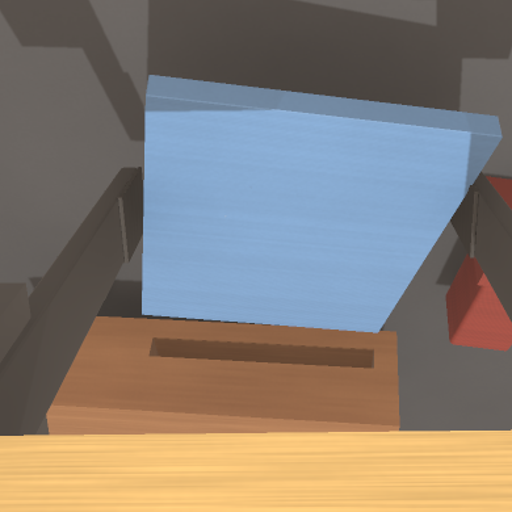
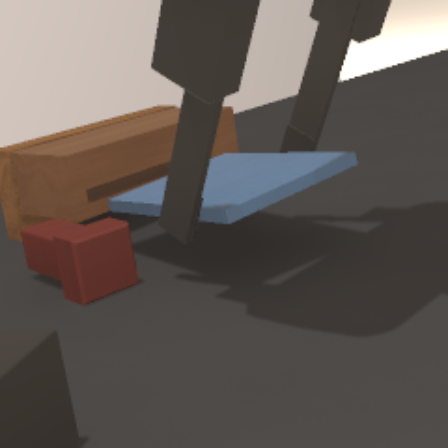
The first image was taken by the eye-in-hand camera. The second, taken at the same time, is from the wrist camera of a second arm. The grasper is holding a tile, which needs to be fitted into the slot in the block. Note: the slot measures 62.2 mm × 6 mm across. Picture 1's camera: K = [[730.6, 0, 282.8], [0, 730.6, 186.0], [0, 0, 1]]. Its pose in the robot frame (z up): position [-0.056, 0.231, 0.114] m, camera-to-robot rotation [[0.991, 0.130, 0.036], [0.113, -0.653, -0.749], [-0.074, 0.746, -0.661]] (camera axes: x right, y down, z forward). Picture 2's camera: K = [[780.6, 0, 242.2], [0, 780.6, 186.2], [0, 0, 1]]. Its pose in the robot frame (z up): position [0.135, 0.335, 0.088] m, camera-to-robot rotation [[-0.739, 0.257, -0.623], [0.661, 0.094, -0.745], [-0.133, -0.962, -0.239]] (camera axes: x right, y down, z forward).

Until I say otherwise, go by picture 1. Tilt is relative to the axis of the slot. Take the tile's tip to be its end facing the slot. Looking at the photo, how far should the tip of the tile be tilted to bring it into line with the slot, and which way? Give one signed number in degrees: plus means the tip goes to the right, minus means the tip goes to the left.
10°
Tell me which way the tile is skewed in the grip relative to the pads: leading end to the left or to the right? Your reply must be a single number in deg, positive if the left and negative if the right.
+11
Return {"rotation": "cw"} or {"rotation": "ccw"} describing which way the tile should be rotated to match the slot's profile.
{"rotation": "cw"}
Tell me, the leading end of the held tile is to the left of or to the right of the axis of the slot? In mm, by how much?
1 mm right
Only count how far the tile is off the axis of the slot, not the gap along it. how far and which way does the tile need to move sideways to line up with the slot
1 mm left
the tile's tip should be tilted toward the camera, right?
yes
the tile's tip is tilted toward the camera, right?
no
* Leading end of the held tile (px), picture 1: (262, 315)
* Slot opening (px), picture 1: (261, 352)
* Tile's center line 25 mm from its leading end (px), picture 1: (277, 268)
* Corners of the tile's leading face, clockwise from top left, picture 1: (143, 297), (376, 316), (377, 333), (141, 314)
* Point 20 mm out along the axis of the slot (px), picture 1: (257, 313)
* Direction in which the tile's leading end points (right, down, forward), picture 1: [-0.16, 0.58, 0.80]
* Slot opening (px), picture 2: (142, 177)
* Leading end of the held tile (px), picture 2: (170, 180)
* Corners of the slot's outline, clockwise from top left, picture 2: (86, 189), (190, 153), (191, 166), (88, 203)
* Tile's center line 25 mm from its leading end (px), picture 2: (203, 182)
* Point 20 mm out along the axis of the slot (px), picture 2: (174, 179)
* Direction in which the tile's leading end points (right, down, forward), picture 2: [-0.60, -0.03, 0.80]
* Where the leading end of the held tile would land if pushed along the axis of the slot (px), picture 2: (140, 178)
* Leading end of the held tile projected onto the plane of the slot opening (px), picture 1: (265, 351)
